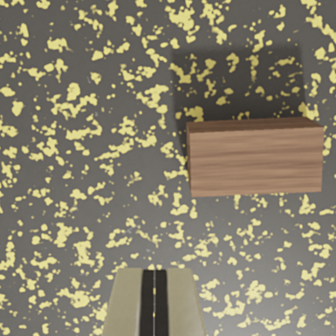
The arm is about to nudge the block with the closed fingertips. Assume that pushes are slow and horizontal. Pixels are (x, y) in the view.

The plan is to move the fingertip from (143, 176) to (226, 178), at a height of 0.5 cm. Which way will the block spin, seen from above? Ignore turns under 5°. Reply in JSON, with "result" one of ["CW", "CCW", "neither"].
{"result": "CCW"}
